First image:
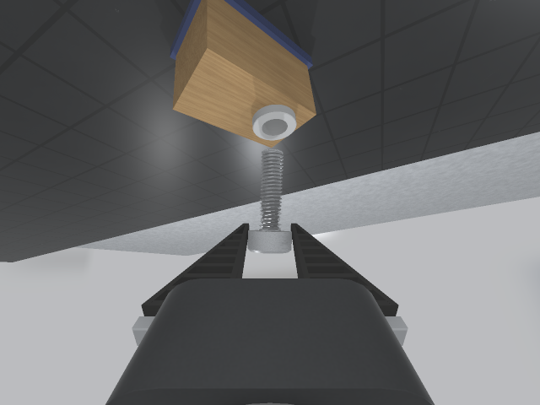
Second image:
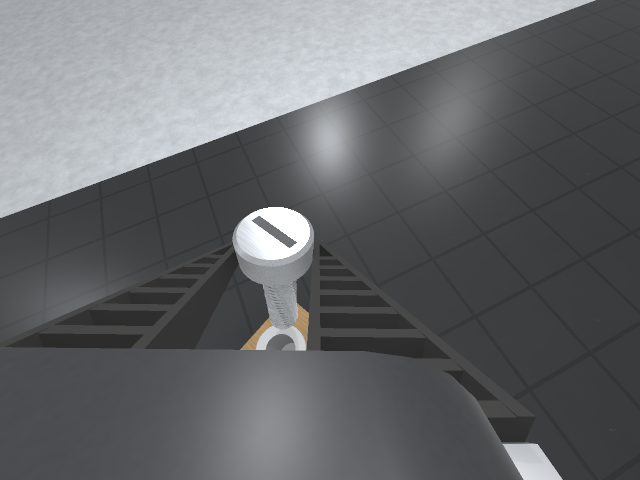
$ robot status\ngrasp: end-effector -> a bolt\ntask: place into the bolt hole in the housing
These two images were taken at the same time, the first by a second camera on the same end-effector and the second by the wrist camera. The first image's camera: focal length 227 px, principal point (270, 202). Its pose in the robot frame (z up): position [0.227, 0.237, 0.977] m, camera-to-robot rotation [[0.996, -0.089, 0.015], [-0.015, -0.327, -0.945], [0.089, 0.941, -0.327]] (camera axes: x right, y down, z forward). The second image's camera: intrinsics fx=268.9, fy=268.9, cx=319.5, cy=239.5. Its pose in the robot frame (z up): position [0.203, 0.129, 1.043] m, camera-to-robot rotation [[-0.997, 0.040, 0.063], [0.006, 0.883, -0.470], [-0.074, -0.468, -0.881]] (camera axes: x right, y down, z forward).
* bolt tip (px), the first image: (272, 152)
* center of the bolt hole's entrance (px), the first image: (274, 127)
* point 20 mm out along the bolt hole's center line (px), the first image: (277, 154)
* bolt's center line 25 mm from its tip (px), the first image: (271, 186)
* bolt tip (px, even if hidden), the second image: (283, 316)
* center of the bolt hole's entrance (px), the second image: (280, 349)
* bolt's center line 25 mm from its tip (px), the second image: (281, 293)
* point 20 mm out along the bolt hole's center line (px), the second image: (272, 345)
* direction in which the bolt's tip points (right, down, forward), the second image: [-0.05, 0.67, 0.74]
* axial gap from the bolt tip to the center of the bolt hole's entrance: 7.9 mm
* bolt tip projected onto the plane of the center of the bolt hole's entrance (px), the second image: (286, 319)
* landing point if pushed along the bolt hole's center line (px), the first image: (271, 142)
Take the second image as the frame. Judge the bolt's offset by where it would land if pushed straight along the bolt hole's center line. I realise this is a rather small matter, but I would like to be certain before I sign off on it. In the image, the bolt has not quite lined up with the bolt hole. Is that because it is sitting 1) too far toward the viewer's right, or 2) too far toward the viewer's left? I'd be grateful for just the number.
1
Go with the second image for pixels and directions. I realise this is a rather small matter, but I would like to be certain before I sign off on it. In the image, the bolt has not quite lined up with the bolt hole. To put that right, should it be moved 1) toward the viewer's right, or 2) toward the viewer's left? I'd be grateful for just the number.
2
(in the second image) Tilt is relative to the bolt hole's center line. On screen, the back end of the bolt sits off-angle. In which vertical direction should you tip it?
Down
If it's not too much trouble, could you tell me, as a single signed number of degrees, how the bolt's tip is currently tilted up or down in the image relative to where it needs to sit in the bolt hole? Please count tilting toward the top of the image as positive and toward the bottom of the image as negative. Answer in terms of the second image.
-14°
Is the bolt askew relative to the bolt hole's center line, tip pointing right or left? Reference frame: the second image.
left
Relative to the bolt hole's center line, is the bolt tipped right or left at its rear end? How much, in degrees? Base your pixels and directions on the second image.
right, 7°
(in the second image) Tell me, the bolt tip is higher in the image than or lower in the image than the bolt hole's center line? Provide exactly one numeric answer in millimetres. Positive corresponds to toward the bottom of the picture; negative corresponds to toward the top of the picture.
-16.7
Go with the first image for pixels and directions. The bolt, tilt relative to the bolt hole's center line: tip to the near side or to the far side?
near side
